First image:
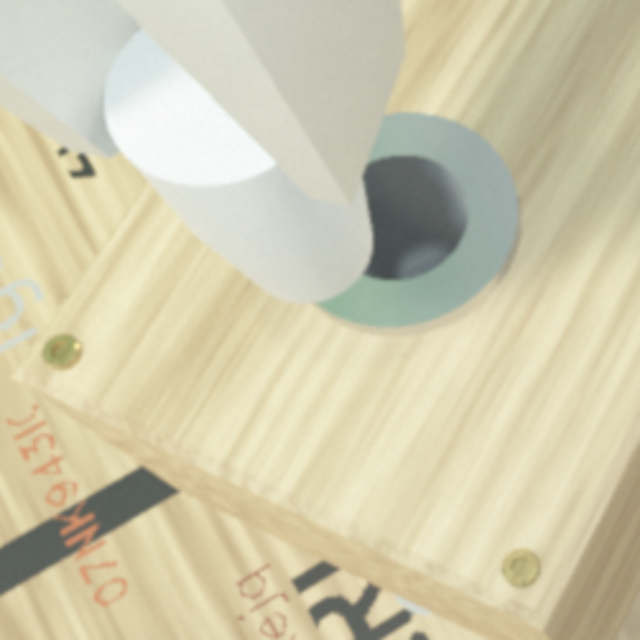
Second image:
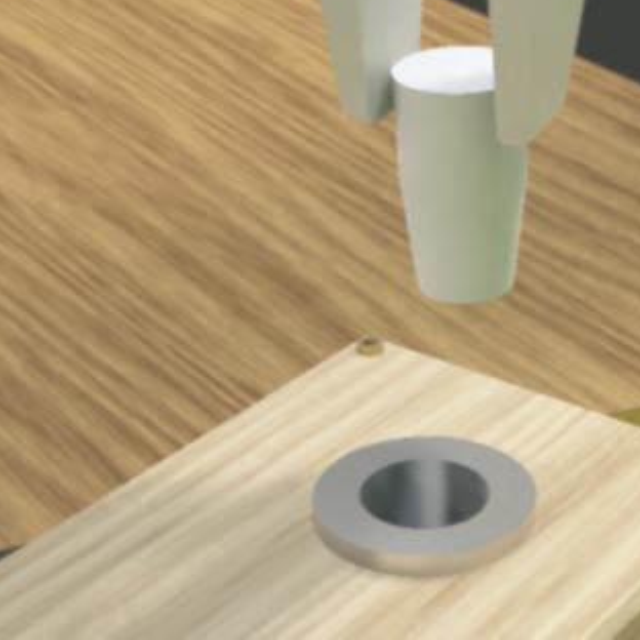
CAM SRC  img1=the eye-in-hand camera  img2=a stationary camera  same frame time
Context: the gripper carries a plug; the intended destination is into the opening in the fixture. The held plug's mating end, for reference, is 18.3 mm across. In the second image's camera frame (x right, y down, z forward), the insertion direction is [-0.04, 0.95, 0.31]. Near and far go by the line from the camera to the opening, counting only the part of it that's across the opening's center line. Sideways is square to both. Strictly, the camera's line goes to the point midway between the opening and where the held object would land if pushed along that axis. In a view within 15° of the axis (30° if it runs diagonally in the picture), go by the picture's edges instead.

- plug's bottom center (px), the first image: (309, 246)
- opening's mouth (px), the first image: (398, 216)
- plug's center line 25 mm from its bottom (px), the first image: (242, 134)
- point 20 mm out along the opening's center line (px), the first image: (360, 143)
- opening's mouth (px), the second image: (425, 492)
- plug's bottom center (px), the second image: (465, 282)
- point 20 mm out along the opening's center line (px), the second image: (425, 367)
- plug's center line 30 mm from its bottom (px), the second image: (461, 90)
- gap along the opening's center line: 25.7 mm
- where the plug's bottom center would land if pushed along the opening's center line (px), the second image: (463, 437)
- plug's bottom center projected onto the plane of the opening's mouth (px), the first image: (366, 329)
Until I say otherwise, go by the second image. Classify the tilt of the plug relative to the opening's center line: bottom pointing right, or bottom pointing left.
right
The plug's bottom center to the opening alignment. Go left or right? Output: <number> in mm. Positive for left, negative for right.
5.6
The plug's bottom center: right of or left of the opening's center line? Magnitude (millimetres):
right, 5.6 mm
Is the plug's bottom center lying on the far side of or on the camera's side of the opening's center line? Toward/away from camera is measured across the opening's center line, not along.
far side
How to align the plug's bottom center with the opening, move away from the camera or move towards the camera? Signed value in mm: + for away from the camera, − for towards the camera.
-15.4
